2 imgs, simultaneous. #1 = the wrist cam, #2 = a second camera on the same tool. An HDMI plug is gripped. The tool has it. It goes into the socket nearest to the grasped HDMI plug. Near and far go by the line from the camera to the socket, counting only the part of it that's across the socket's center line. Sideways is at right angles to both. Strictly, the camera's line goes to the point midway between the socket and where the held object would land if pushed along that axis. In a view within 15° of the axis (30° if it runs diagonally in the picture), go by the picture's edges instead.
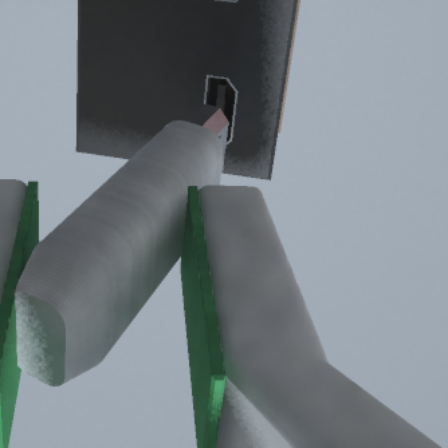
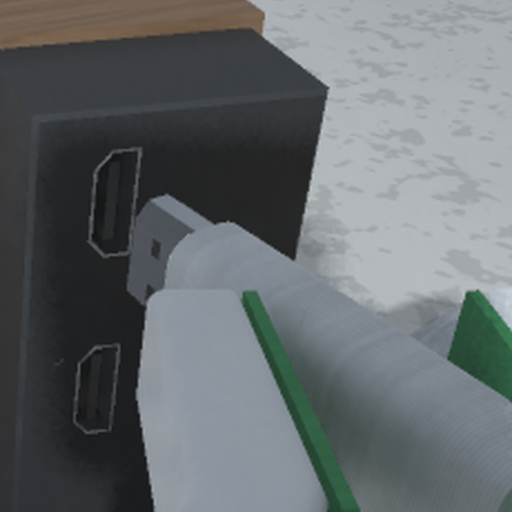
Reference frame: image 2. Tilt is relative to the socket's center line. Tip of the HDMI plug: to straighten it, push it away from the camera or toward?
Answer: Away

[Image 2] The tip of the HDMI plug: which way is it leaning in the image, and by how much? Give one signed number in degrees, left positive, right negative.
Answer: 14°

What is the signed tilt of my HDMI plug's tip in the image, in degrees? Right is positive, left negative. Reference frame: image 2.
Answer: -14°
